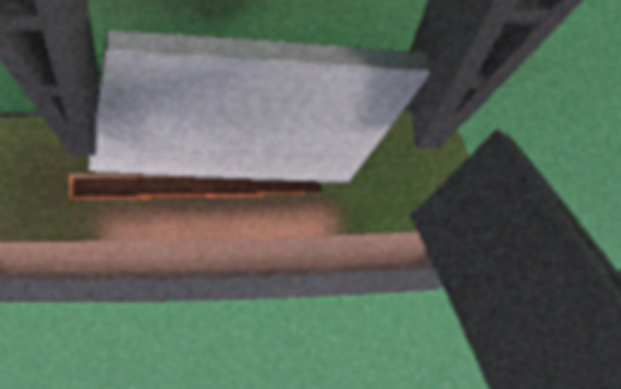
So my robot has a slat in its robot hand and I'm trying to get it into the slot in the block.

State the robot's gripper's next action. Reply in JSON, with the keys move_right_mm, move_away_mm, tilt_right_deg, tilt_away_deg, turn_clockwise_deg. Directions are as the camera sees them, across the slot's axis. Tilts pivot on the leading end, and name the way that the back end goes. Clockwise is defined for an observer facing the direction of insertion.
{"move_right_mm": -4.6, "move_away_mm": 0.8, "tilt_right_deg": -7, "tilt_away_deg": -1, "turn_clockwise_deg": -1}
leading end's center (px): (221, 168)
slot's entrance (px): (197, 184)
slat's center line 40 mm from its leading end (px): (267, 67)
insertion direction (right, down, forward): [0.01, 0.50, 0.87]
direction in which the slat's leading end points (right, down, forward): [-0.12, 0.50, 0.86]
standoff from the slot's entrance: 11.4 mm
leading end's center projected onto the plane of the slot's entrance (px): (218, 190)
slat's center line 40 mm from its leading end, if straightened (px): (236, 66)
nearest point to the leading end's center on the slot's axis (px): (199, 162)
